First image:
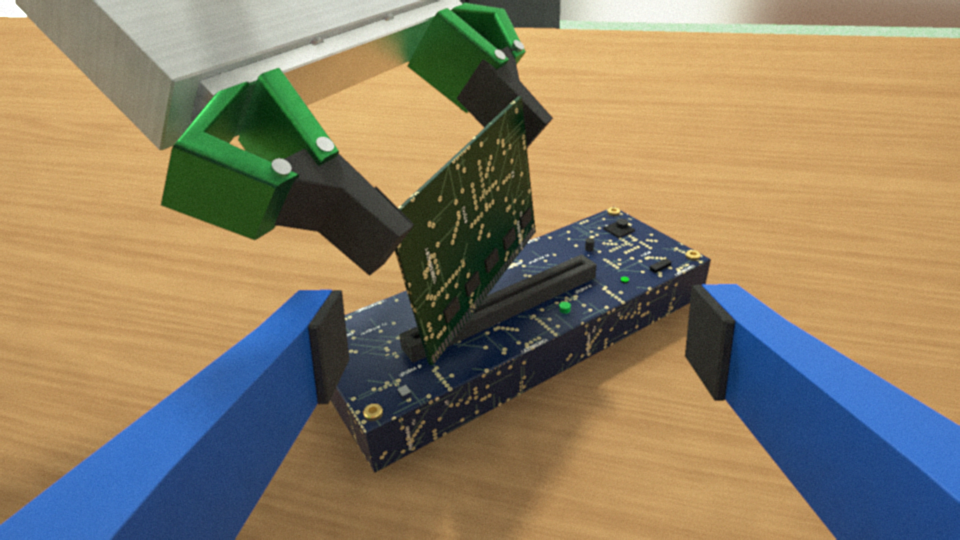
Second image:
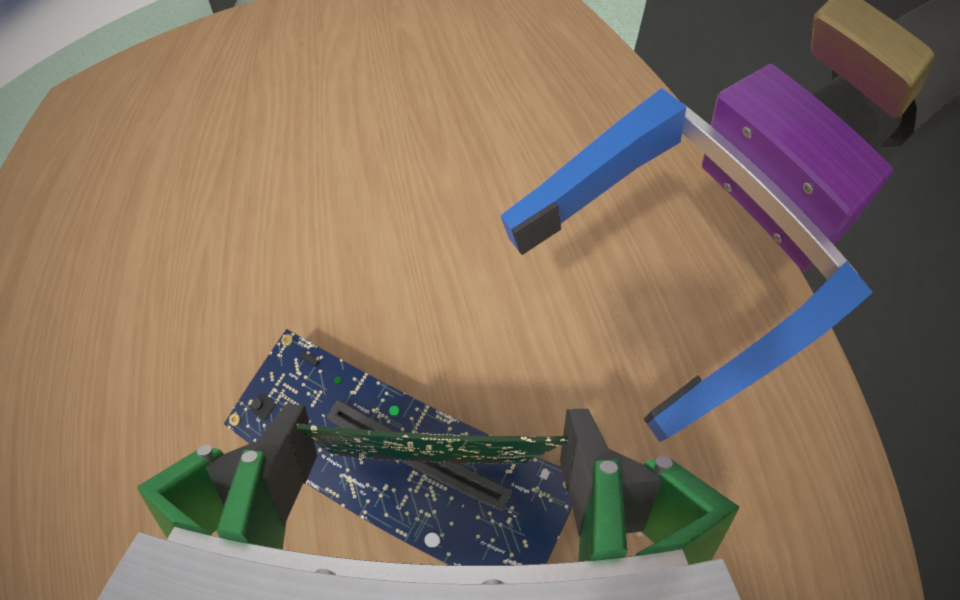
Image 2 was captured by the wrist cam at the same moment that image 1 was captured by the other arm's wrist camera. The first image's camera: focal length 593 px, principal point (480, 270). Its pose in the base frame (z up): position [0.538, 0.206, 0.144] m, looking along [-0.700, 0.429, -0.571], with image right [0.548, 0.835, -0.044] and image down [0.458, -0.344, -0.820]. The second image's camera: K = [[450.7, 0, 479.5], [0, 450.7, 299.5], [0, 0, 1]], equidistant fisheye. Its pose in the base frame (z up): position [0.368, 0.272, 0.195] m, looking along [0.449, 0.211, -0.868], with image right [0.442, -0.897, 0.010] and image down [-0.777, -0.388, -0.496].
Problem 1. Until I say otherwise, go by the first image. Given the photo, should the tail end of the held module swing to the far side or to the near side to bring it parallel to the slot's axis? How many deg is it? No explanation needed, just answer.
Far side, 4.6°
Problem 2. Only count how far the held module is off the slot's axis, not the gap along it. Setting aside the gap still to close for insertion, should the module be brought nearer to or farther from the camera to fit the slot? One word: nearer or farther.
farther
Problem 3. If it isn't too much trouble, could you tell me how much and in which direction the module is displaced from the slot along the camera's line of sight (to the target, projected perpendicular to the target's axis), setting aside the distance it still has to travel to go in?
4 mm toward the camera
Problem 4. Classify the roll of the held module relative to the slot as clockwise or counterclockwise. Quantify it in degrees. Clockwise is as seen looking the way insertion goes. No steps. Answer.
Counterclockwise, 26.2°
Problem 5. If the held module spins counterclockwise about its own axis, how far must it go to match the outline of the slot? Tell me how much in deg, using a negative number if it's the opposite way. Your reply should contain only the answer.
-26.2
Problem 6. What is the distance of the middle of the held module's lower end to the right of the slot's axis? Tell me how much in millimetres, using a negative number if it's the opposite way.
-6
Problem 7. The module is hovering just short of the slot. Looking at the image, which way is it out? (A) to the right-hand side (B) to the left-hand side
B
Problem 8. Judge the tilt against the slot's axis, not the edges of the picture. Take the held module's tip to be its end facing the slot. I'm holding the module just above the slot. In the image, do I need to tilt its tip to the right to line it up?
No
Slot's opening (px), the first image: (504, 296)
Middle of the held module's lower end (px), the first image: (488, 291)
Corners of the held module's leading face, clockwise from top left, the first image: (530, 234), (534, 234), (435, 362), (431, 361)
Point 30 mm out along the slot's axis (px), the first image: (502, 230)
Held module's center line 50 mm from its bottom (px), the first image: (467, 177)
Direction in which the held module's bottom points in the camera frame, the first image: [0.14, 0.76, 0.63]
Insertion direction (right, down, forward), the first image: [0.04, 0.82, 0.57]
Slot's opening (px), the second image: (414, 454)
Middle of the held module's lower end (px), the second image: (429, 460)
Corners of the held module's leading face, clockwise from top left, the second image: (338, 452), (519, 460), (520, 464), (337, 455)
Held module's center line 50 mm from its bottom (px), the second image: (432, 441)
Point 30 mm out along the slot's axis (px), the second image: (404, 440)
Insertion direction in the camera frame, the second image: [-0.01, 0.50, 0.87]
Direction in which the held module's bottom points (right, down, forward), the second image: [-0.13, 0.45, 0.88]
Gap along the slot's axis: 6 mm
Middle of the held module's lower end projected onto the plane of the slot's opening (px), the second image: (430, 462)
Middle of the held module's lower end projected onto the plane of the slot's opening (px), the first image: (488, 303)
